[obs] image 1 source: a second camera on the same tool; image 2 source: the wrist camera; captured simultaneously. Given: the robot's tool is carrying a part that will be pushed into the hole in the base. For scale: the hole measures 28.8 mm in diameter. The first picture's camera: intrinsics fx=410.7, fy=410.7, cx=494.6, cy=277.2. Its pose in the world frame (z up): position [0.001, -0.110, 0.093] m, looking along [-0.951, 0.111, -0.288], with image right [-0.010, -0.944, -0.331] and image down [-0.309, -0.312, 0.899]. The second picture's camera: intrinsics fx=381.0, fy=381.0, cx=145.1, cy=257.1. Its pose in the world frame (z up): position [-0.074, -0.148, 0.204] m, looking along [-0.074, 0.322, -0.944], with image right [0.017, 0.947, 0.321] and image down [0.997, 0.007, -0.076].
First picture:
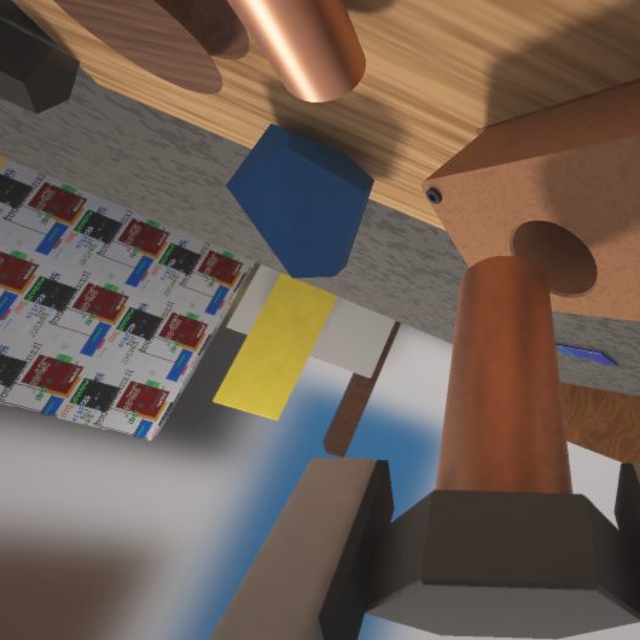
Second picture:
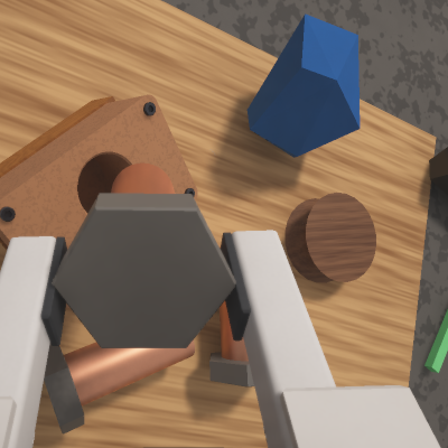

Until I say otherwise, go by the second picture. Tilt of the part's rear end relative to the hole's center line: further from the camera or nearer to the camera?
Nearer

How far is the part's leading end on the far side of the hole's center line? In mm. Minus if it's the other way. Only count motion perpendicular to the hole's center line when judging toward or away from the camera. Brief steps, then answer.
The second picture: leading end at (142, 194), hole at (109, 188)
The first picture: leading end at (504, 290), hole at (551, 261)
Let g be the gap along the axis, d the offset away from the second picture's camera, and s the offset downward in the second picture
s ≈ 0.0 mm
In the second picture it looks 13.5 mm out along the axis: 0.47 g + 0.88 d = 13.5
In the first picture it looks 14.5 mm out along the axis: 0.79 g + 0.05 d - 0.62 s = 14.5
Solving: g = 18.0 mm, d = 5.7 mm
=> 5.7

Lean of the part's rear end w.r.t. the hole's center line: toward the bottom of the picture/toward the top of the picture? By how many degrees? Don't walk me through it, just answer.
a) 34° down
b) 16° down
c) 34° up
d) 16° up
b
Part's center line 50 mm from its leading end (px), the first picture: (503, 469)
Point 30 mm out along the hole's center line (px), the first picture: (497, 332)
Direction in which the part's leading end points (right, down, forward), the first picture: [0.02, -0.66, 0.75]
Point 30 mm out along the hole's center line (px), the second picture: (147, 195)
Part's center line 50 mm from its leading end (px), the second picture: (144, 246)
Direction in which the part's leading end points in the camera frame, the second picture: [-0.01, -0.44, 0.90]
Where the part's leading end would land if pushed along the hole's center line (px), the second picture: (120, 190)
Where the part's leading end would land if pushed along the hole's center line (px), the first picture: (536, 250)
